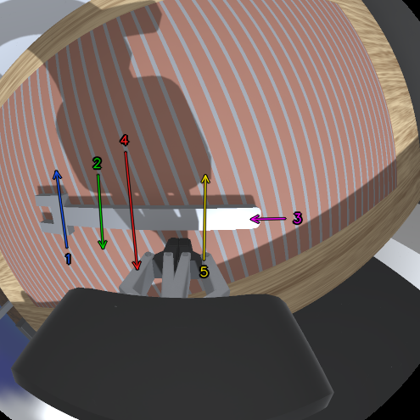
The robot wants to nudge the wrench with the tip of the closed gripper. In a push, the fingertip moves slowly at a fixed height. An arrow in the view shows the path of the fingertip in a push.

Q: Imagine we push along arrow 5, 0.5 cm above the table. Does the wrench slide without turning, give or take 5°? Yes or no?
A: No
